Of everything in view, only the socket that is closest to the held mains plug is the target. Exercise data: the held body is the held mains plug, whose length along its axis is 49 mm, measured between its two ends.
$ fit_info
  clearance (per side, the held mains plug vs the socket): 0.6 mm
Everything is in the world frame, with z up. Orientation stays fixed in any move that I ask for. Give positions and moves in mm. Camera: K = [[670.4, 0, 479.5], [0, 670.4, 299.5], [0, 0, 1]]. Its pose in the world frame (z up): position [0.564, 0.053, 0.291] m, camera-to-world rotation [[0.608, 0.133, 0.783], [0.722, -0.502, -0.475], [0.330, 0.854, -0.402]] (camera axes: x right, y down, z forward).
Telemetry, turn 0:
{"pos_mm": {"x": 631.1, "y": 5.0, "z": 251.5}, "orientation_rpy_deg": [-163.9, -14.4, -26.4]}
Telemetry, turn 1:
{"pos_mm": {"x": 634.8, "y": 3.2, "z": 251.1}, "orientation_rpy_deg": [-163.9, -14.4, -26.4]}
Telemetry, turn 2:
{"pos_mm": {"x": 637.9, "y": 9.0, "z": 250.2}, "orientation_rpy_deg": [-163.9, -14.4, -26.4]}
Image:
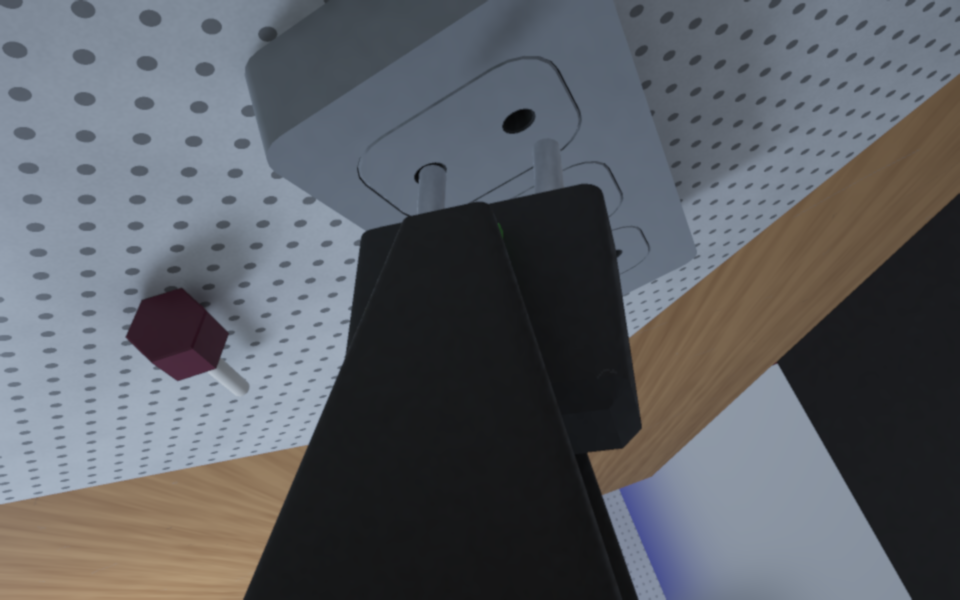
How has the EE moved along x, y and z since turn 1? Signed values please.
{"x": 3.1, "y": 5.8, "z": -0.9}
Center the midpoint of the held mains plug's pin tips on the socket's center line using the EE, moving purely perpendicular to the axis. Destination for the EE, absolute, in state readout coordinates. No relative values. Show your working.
Now at {"x": 637.9, "y": 9.0, "z": 250.2}
Move by {"x": 9.5, "y": -6.3, "z": 0.0}
x: 637.9 + 9.5 = 647.4
y: 9.0 - 6.3 = 2.7
z: 250.2 + 0.0 = 250.2
Answer: {"x": 647.4, "y": 2.7, "z": 250.2}
